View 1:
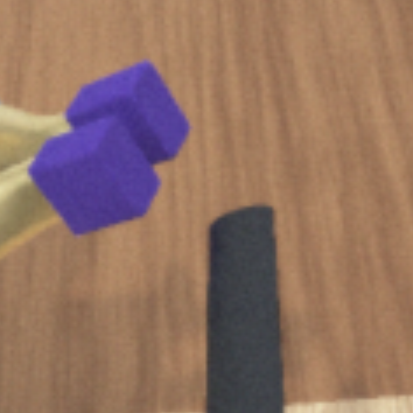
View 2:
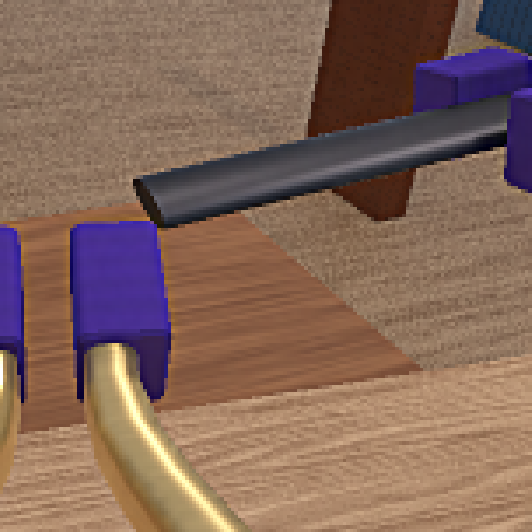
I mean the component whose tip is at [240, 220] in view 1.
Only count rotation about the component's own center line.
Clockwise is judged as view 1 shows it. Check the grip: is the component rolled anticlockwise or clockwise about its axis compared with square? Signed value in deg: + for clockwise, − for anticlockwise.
-19

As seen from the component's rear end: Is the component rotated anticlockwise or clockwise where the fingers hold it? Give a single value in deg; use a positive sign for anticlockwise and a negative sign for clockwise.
19

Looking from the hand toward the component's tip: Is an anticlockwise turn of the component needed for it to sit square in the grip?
No
